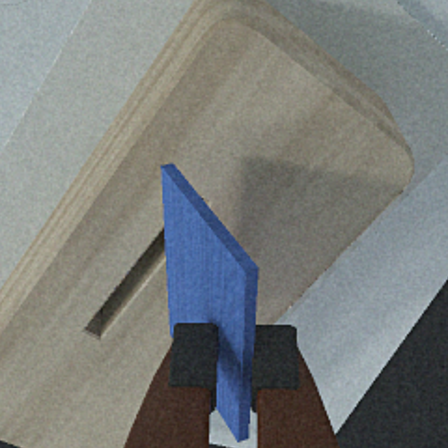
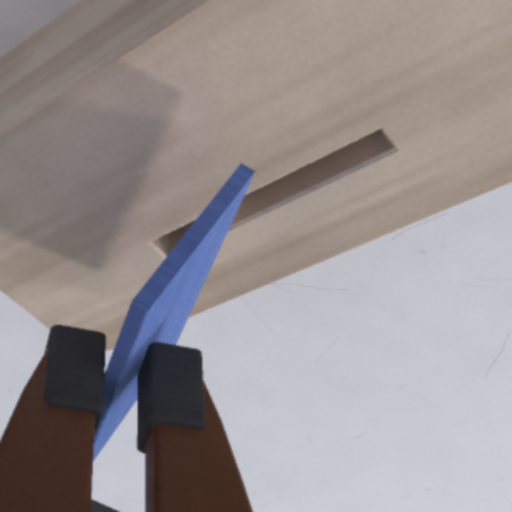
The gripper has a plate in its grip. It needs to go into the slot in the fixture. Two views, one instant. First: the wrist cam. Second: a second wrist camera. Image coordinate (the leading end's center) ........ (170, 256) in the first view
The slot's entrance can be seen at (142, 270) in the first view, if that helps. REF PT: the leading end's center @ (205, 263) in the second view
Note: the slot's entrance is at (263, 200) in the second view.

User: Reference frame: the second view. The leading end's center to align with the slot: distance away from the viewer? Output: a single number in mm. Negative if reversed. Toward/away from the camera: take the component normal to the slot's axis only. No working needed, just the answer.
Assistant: -7.7

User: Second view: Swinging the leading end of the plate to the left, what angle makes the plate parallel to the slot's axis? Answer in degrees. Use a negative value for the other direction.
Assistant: 20

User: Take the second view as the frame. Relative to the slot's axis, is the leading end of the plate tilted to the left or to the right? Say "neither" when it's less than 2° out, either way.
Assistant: Right

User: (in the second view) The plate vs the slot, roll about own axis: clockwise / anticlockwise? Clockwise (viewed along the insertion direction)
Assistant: Anticlockwise

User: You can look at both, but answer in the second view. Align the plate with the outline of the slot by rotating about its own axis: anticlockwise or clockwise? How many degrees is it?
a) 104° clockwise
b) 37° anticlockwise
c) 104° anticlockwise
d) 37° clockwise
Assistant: d

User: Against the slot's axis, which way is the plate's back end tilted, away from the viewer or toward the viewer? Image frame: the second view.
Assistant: Toward

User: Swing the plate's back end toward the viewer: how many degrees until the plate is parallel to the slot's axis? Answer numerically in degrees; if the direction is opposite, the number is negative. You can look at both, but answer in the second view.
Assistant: -9
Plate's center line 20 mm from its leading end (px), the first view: (208, 310)
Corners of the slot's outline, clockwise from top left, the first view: (192, 192), (209, 203), (100, 338), (84, 330)
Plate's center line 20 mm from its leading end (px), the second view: (154, 331)
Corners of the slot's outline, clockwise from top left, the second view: (151, 243), (380, 130), (394, 150), (166, 258)
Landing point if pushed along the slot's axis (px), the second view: (209, 227)
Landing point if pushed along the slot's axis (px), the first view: (170, 234)
